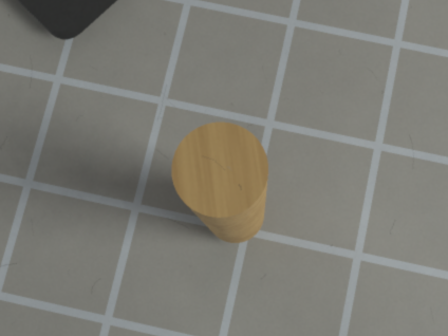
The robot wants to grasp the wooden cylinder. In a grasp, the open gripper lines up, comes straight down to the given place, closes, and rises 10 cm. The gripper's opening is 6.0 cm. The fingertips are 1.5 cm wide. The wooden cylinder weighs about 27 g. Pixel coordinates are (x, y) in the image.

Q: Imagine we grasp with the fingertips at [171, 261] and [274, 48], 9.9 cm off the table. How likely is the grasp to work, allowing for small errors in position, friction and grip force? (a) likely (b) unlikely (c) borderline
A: a
